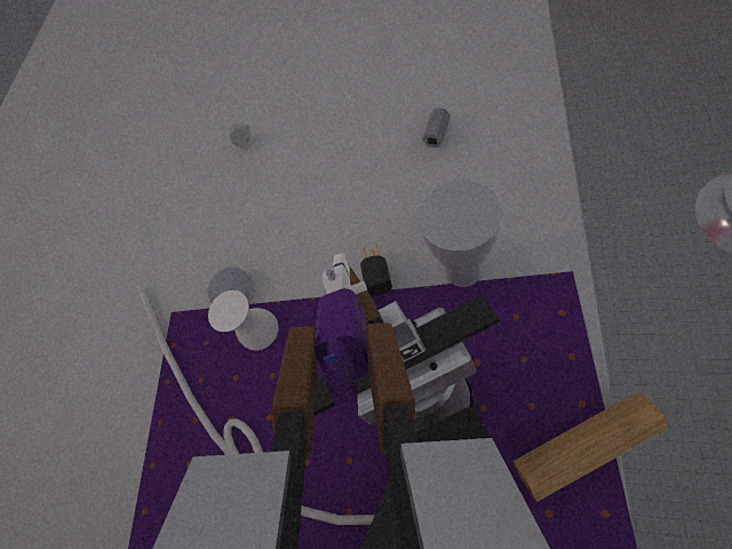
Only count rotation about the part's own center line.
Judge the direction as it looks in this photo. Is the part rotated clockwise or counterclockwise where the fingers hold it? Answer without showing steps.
counterclockwise

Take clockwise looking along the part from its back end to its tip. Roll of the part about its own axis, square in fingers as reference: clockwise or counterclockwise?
counterclockwise
